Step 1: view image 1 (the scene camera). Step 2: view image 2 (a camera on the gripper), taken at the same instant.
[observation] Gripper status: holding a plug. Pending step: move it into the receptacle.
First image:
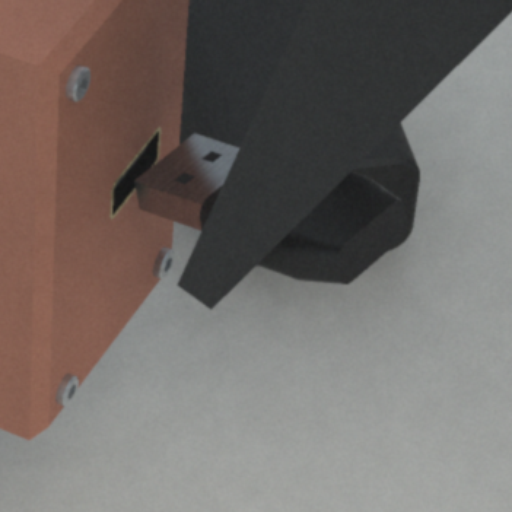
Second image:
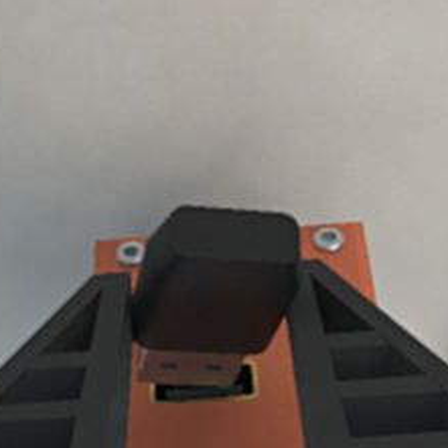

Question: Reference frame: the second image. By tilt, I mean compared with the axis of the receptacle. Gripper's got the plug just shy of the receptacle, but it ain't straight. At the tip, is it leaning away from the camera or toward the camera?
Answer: Away

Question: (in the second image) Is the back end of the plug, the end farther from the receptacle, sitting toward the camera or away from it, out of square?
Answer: Toward the camera

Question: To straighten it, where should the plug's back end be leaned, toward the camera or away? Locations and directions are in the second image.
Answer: It should be leaned away from the camera.

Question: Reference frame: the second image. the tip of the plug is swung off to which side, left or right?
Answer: left

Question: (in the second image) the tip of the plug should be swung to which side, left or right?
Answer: right

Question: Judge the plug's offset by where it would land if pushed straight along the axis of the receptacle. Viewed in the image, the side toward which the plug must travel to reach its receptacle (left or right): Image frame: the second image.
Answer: Right

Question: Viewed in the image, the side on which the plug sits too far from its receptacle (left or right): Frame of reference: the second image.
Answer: Left
